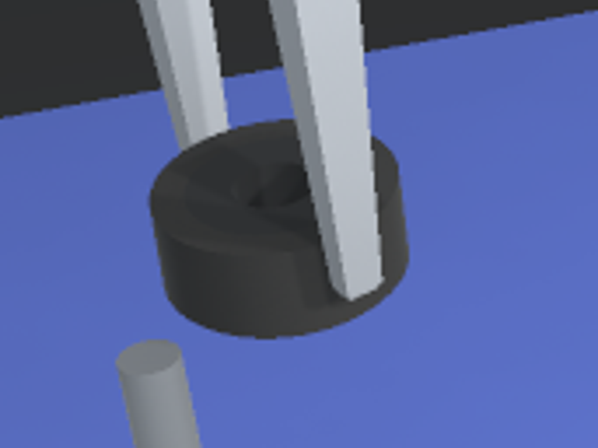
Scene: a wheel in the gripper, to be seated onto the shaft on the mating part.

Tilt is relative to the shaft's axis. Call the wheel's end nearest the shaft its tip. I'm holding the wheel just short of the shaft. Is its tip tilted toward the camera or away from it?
Away from the camera.
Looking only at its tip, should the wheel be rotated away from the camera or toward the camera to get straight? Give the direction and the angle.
Toward the camera, 3°
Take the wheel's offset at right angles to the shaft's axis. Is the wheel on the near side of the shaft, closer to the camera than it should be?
No
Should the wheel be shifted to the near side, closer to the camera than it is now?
Yes
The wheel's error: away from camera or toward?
Away from the camera.
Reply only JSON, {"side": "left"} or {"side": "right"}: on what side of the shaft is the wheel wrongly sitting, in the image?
{"side": "right"}
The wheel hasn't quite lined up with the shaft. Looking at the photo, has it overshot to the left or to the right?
It has overshot to the right.
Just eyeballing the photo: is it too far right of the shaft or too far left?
It's too far right.
